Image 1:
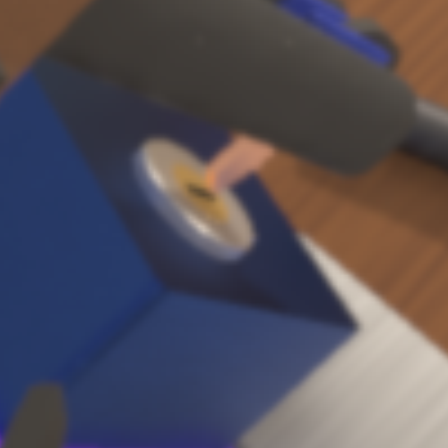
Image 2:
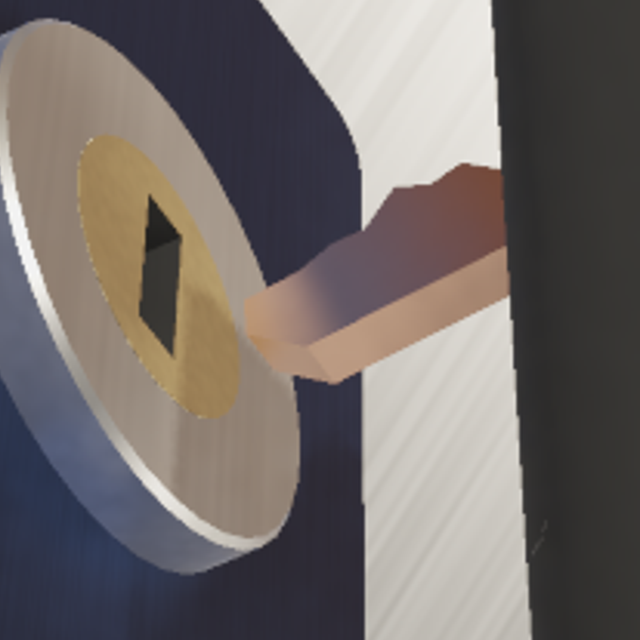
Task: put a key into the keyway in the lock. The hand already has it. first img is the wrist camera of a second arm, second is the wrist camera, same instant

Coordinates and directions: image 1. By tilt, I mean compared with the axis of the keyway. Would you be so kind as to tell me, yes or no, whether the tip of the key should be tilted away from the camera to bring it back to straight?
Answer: Yes

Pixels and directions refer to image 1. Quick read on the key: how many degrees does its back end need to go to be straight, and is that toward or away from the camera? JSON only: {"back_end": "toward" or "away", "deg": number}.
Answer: {"back_end": "toward", "deg": 4}

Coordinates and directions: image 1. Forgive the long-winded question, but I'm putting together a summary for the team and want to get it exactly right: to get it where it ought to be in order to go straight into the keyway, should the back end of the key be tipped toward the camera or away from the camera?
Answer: Toward

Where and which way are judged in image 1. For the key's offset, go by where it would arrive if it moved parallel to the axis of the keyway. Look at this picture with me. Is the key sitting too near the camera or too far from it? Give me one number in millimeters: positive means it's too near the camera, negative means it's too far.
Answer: +4.5 mm

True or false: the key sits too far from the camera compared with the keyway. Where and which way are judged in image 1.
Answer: False

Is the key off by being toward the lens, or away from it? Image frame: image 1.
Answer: Toward the lens, 4.5 mm.

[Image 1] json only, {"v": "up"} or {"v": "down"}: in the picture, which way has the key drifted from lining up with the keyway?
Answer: {"v": "down"}

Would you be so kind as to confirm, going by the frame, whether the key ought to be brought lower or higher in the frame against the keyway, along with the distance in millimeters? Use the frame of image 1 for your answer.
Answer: Higher, 0.8 mm

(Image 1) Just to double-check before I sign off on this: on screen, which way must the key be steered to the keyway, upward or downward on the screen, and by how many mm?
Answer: Upward, 0.8 mm

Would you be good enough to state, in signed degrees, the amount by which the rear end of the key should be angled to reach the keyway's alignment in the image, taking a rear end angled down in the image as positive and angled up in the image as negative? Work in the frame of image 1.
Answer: -3°

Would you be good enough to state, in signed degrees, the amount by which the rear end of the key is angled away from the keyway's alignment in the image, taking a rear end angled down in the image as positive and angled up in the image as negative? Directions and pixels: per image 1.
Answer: +3°
